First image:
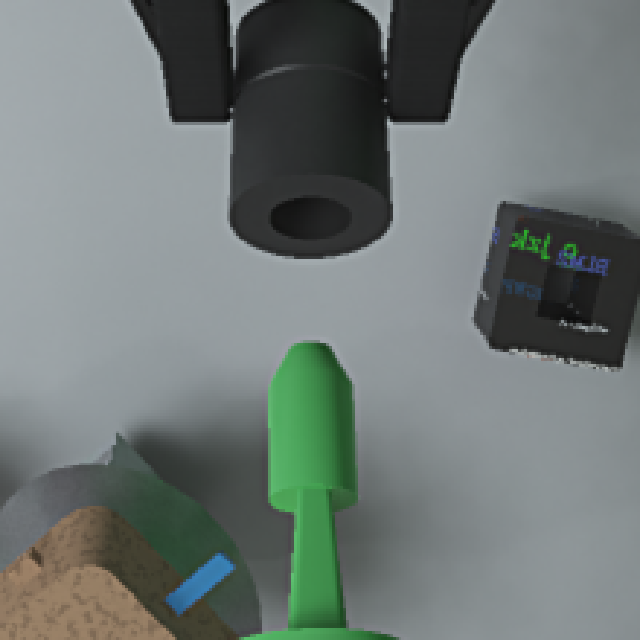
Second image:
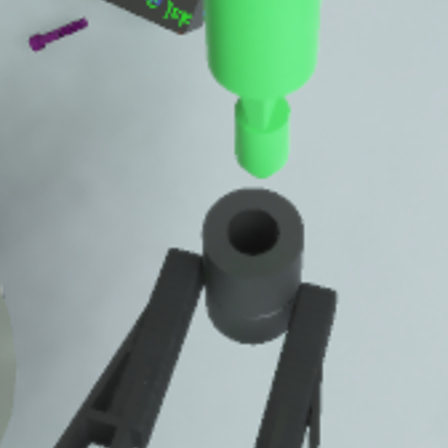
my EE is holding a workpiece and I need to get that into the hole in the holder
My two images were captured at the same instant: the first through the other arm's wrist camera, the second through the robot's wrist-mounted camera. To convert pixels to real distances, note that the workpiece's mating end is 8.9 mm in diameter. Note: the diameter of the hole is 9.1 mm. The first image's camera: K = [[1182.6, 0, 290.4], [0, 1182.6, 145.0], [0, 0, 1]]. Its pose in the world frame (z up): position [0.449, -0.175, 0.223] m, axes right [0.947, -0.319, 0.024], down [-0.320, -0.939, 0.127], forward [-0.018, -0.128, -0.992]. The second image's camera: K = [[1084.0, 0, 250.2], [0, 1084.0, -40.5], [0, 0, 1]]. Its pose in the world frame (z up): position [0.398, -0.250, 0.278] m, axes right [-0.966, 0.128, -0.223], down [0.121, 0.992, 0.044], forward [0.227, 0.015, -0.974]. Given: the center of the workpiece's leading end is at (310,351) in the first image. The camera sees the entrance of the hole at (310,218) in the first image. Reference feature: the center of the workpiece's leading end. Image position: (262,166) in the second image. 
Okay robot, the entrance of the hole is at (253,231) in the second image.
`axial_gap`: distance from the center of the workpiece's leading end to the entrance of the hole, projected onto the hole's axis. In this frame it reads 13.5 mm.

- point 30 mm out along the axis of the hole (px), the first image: (313,490)
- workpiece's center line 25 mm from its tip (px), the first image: (315,596)
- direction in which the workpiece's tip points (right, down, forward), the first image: [-0.01, -0.82, 0.57]
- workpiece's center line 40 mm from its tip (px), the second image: (262,8)
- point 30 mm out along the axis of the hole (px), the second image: (254,131)
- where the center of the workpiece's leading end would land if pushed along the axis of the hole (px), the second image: (261,209)
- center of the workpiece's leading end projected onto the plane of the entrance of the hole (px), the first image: (308,240)
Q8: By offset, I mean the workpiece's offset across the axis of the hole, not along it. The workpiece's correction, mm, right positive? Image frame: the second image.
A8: -1 mm
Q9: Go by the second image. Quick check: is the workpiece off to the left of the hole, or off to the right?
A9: It's off to the right.
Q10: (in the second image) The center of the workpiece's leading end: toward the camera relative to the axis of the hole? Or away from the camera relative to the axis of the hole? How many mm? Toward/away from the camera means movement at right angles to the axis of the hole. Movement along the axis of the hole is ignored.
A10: away, 5 mm
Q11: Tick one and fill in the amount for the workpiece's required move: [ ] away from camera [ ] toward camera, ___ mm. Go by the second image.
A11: Toward camera, 5 mm
